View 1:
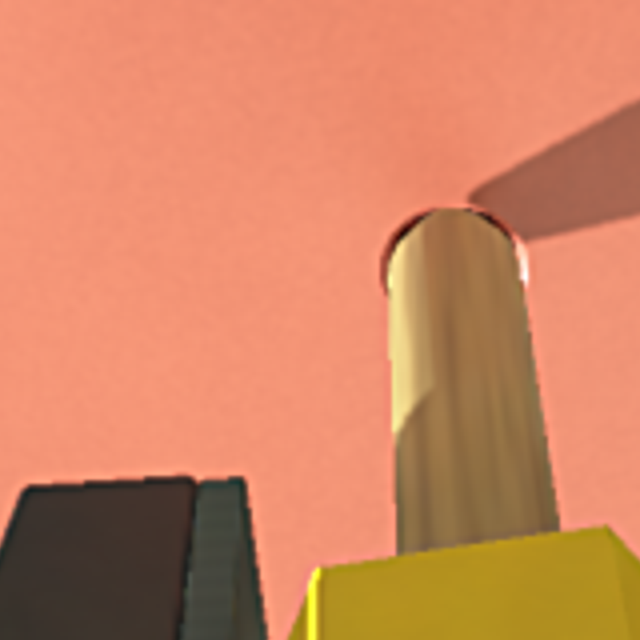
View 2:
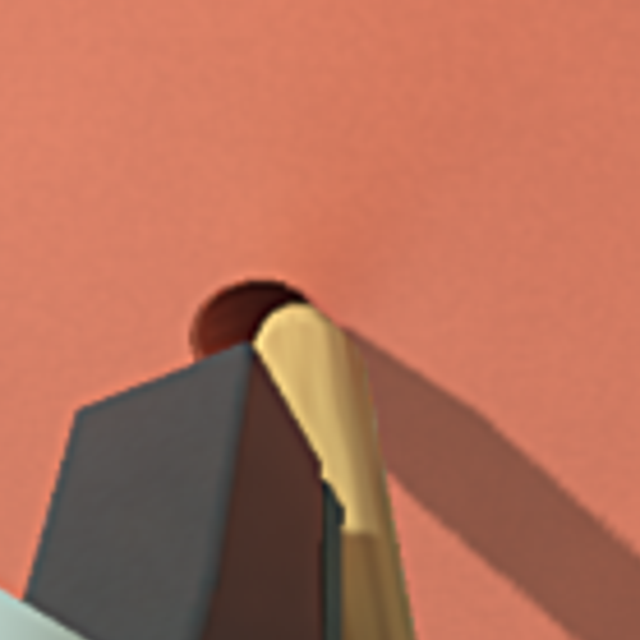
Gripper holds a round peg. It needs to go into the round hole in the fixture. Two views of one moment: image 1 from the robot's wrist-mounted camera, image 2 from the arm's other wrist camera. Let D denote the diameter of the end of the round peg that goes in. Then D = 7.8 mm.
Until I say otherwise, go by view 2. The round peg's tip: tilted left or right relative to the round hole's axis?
left
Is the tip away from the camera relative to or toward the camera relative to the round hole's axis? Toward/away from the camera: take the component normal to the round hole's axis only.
toward
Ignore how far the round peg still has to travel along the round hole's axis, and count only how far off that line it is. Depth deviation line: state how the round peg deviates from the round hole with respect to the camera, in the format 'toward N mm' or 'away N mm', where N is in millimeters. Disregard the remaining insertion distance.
toward 1 mm
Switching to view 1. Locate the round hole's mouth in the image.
(454, 269)
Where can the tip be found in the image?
(452, 244)
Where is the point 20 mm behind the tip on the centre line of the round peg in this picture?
(466, 399)
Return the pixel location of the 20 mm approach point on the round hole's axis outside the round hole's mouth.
(464, 455)
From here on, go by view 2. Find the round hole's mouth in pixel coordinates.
(260, 339)
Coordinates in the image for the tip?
(298, 338)
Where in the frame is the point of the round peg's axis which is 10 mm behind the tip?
(311, 427)
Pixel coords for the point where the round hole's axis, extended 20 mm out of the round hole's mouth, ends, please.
(250, 533)
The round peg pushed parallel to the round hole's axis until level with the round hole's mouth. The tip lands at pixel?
(299, 324)
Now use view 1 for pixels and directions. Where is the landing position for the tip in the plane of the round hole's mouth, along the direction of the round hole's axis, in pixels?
(451, 231)
